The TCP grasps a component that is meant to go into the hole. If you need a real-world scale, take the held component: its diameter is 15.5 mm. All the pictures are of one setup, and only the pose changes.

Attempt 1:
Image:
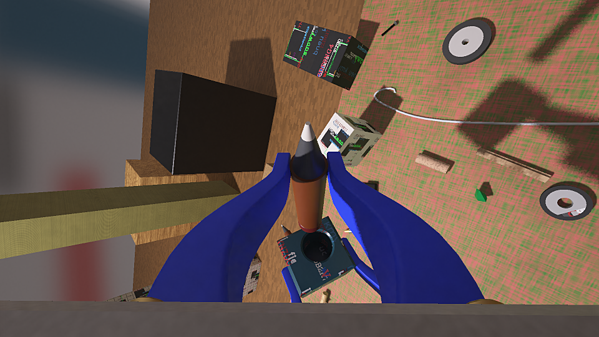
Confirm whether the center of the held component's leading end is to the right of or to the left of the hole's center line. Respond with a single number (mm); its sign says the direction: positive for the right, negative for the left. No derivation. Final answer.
-5
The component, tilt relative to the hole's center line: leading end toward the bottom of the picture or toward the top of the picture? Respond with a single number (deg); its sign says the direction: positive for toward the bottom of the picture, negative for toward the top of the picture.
+1
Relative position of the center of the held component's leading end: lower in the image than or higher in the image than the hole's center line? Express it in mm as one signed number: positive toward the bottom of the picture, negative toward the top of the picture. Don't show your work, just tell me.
-12

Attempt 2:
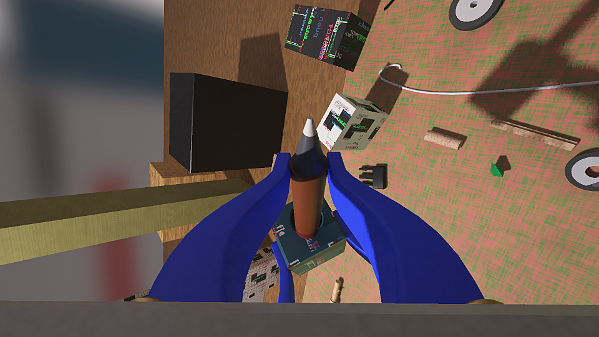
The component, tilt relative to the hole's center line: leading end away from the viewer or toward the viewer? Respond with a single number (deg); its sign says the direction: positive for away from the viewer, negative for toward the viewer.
-3
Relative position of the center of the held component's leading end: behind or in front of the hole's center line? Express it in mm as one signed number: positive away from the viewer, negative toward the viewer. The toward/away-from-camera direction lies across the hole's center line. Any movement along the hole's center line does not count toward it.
-7

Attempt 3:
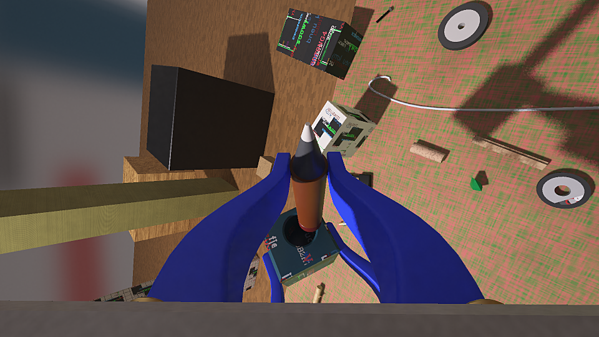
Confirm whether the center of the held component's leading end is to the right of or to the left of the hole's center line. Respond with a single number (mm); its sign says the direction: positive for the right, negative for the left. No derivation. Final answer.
+7
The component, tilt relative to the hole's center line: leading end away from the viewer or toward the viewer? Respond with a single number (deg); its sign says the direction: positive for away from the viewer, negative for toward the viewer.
-1
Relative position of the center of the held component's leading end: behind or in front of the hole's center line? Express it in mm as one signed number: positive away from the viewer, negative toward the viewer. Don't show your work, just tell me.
+5

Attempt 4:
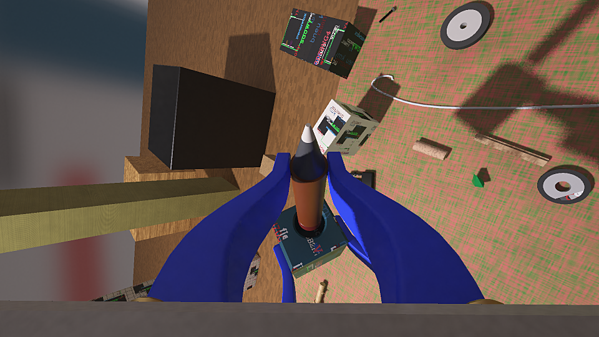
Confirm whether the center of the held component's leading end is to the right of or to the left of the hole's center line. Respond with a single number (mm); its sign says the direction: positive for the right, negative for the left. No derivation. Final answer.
0
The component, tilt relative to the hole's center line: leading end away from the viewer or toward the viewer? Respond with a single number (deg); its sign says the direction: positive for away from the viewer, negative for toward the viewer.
0
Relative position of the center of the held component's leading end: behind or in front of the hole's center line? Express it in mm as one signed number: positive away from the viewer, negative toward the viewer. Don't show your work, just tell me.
0

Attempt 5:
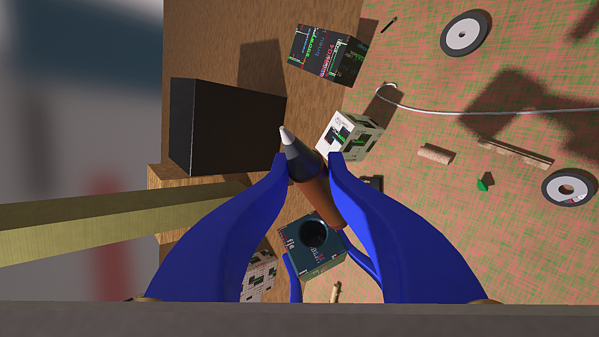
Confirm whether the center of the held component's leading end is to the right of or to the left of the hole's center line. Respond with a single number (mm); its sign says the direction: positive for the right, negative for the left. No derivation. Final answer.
+19
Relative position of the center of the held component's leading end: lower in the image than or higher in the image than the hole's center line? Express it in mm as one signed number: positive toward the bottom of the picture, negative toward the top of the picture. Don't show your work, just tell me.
-1

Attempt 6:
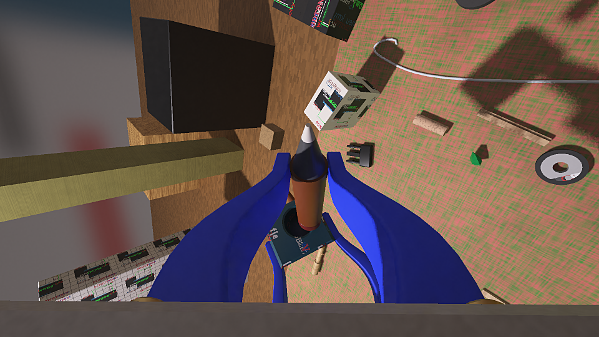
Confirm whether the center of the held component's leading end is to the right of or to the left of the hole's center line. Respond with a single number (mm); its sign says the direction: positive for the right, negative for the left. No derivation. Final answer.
+9
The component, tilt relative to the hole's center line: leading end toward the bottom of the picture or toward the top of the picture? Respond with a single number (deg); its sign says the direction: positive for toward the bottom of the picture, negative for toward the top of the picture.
+11
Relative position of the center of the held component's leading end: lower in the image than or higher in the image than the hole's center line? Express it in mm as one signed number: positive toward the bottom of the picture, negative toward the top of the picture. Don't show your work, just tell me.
0

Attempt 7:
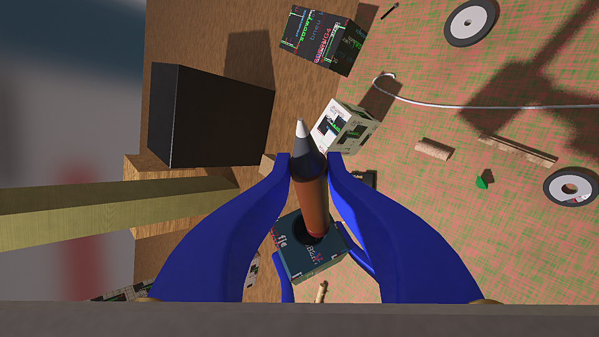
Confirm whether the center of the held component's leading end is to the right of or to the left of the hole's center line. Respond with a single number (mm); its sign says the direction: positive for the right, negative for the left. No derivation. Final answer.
+6
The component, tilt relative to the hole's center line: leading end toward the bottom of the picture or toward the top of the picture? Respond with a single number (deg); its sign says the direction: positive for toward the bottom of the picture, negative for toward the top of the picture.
+5
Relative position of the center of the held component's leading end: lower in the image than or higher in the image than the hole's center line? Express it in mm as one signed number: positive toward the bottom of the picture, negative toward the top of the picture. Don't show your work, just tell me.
-1
